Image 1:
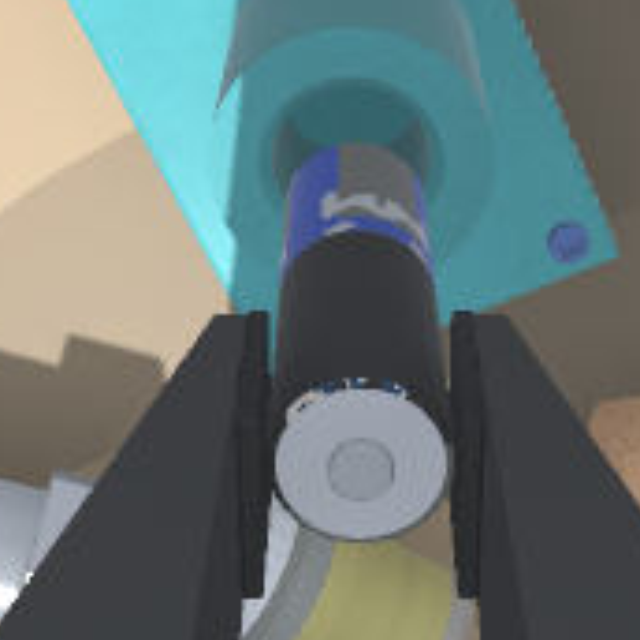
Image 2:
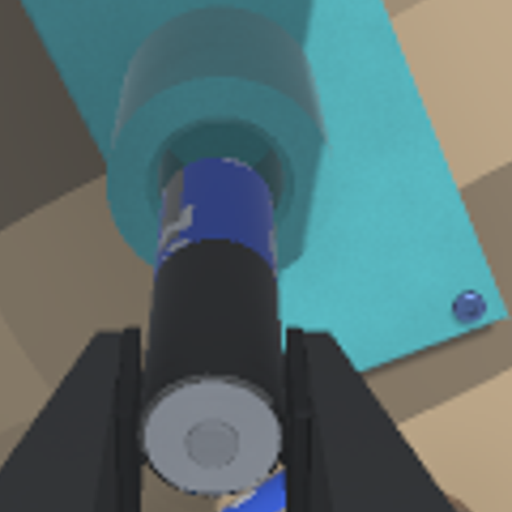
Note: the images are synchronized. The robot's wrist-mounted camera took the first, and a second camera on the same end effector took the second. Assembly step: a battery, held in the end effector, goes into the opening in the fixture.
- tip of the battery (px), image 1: [355, 206]
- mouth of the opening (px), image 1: [351, 165]
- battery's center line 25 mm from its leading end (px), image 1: [357, 315]
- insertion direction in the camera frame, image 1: [0.00, -0.42, 0.91]
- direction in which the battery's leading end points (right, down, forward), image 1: [-0.01, -0.39, 0.92]
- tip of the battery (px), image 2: [217, 206]
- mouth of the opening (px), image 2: [220, 186]
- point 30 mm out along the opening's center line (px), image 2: [220, 290]
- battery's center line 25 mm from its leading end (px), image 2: [215, 305]
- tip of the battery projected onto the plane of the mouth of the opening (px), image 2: [217, 180]
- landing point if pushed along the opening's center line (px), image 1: [355, 172]
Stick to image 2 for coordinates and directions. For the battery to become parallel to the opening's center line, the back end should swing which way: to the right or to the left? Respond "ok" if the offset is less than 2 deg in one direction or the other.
ok
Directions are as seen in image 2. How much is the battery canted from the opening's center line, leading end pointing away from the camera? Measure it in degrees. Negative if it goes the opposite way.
-2
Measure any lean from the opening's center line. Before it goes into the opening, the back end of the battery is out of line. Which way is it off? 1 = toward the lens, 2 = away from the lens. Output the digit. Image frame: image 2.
2
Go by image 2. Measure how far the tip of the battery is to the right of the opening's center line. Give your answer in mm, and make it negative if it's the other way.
-0.4
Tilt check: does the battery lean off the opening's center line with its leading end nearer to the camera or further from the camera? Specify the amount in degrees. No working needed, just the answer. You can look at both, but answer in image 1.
2 deg further
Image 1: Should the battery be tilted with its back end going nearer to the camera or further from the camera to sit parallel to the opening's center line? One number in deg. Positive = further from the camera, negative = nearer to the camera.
2
